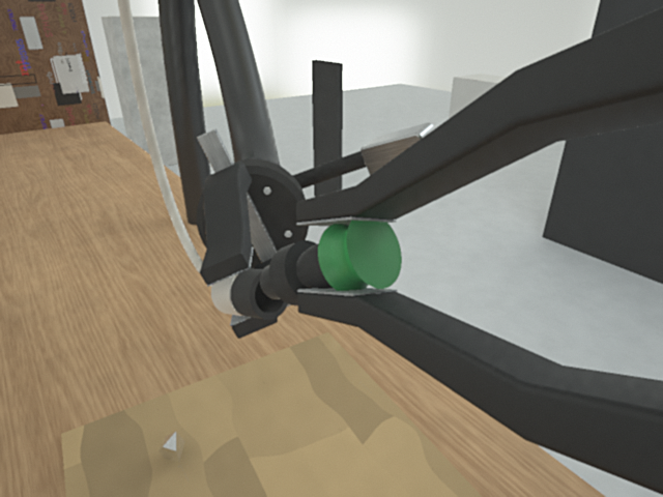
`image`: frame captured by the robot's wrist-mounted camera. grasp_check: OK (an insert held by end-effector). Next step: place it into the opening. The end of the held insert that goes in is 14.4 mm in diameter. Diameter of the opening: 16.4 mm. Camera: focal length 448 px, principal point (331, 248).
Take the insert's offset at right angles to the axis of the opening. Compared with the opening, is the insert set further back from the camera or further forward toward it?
Further forward
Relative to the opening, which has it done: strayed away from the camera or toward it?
toward
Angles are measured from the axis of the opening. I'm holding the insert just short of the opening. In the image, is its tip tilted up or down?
Down
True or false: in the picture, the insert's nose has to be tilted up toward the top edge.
True
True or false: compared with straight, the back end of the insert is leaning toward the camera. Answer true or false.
true
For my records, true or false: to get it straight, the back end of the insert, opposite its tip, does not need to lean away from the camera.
False
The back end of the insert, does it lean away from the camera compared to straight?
No
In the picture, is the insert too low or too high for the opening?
It's too high in the picture.
